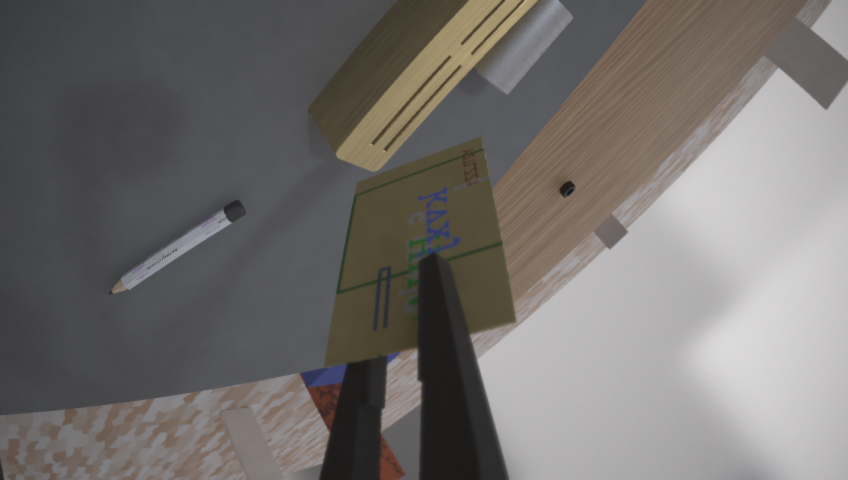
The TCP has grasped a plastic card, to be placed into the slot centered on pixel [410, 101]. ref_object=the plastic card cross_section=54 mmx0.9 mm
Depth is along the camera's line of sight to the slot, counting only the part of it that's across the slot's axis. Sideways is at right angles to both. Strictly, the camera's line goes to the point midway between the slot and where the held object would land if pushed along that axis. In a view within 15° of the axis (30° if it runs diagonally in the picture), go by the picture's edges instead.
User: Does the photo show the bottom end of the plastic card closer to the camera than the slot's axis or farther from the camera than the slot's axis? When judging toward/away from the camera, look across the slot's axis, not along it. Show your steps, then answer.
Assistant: Tip at [416, 160], slot at [410, 101]
Gap along the axis ≈ 35.4 mm
Pushed straight in, it lands at [376, 110]
Its miss has a component of 14.9 px closer to the camera
Scale that way ≈ 1.51 px/mm
Offset = 14.9 / 1.51 = 9.9 mm
Answer: closer
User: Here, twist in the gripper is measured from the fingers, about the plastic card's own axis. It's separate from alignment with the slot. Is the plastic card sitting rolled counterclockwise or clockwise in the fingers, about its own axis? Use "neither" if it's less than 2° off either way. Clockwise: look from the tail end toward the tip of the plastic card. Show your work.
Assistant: Across its tip, its midline runs from [360, 182] to [478, 138]
Square in the fingers, that would run from [373, 195] to [466, 121]
So it's rolled about 20° clockwise
Answer: clockwise
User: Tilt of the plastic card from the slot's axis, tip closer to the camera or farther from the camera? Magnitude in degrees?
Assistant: farther, 29°
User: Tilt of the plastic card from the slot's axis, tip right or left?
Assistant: right
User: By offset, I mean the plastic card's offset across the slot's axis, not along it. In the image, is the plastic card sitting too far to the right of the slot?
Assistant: No
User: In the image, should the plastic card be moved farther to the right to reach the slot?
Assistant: Yes
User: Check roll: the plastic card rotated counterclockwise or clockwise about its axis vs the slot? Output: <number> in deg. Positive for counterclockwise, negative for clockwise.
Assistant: -20
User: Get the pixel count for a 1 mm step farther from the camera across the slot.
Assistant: 1.5
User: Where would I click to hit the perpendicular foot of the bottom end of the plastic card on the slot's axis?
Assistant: [453, 148]
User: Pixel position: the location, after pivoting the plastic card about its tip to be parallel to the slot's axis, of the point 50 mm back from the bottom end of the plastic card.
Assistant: [491, 254]
